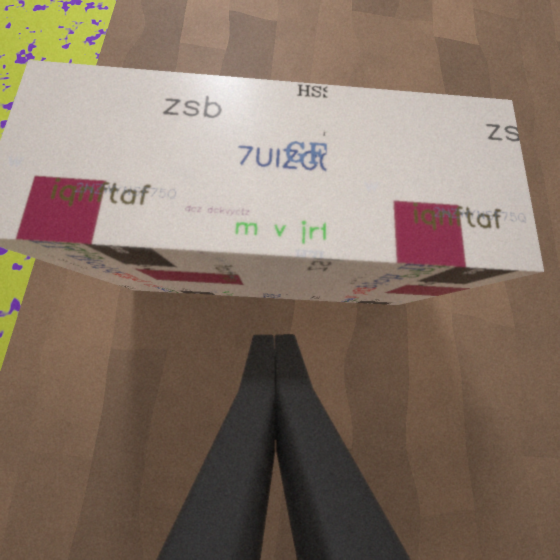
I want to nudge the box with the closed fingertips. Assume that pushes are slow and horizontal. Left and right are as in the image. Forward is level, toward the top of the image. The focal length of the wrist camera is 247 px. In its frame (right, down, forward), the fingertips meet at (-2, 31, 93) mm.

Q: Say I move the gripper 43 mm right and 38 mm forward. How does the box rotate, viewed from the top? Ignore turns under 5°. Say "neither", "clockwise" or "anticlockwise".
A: anticlockwise

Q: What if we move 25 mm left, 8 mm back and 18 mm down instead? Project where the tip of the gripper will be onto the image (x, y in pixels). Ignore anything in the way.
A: (216, 378)
